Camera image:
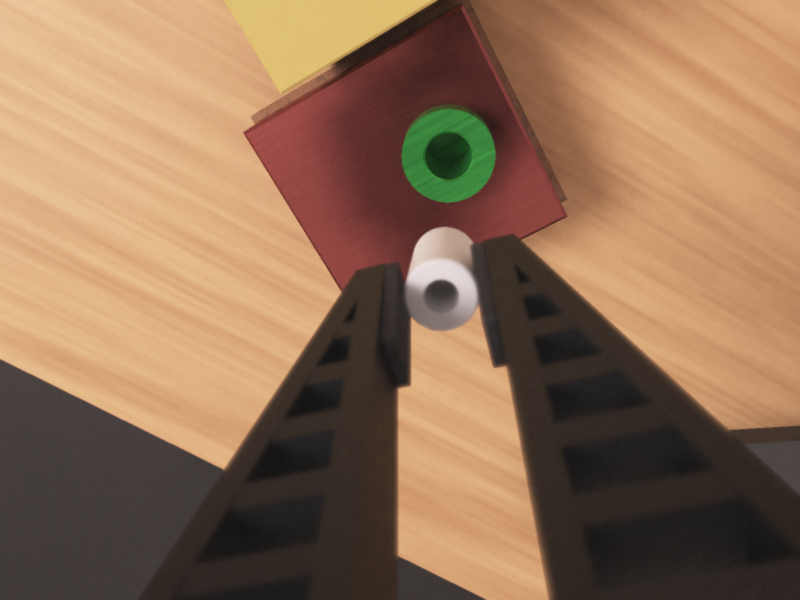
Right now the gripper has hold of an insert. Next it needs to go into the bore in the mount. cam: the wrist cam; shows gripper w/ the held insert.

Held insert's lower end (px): [445, 258]
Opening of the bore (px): [448, 156]
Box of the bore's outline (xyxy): [425, 133, 471, 179]
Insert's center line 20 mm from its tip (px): [441, 292]
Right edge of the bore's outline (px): [471, 157]
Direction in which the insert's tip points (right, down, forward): [0.08, -0.30, 0.95]
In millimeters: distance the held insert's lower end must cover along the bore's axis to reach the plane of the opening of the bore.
Unclear when looking along the axis: probably 50 to 71 mm. A side view would settle it.
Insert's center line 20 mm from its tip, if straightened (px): [444, 301]
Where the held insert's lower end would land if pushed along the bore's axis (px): [445, 175]
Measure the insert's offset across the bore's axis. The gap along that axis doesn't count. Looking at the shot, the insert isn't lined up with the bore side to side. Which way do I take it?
Right
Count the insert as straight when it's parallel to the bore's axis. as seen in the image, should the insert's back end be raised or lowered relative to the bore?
it should be lowered.
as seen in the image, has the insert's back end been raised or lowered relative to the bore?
it's been raised.
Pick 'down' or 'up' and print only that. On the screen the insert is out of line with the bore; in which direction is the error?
down
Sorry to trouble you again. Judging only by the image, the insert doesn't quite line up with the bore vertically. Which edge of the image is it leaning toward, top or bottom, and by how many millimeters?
Bottom, 5 mm
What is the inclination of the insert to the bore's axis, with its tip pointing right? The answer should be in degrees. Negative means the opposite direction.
1.5
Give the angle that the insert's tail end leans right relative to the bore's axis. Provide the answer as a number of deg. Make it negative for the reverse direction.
-1.5
